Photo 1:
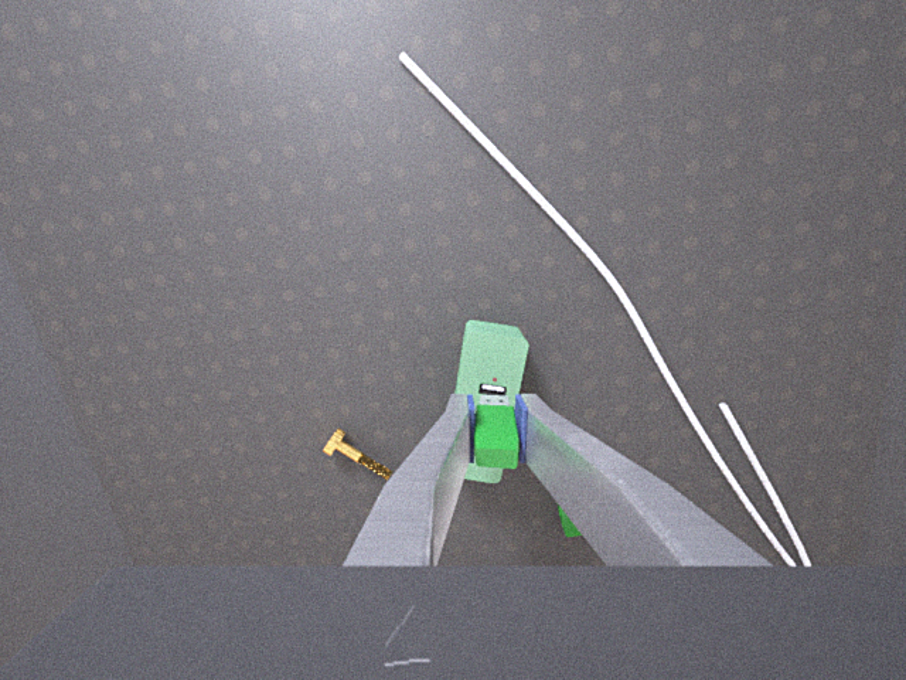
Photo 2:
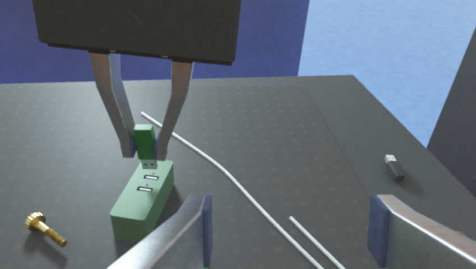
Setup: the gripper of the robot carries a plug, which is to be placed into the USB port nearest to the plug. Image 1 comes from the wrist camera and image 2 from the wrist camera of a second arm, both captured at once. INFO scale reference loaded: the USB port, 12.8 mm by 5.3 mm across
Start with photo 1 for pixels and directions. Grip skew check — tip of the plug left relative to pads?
No
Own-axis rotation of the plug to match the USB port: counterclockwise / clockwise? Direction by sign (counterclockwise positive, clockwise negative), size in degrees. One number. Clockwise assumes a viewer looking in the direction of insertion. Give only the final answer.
-8
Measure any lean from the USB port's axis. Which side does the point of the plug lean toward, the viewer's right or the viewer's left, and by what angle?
The viewer's right, 4°
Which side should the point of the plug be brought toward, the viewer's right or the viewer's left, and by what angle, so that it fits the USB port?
The viewer's left, 4°
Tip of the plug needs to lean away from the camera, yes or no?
Yes
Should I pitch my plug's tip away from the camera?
Yes.
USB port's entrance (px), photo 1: [492, 390]
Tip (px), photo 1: [494, 399]
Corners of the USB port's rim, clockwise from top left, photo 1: [479, 383], [507, 387], [505, 397], [478, 393]
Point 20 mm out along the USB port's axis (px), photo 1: [496, 409]
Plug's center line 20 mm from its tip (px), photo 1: [495, 423]
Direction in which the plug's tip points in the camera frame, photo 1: [0.10, -0.29, 0.95]
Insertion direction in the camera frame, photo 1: [0.05, -0.25, 0.97]
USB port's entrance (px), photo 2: [151, 177]
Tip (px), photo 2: [150, 167]
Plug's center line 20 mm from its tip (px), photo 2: [147, 149]
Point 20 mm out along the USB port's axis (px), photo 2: [149, 158]
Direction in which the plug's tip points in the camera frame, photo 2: [-0.01, 0.80, 0.60]
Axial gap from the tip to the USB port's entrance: 10.7 mm
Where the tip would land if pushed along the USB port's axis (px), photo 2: [151, 177]
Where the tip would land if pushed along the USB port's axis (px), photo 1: [492, 390]
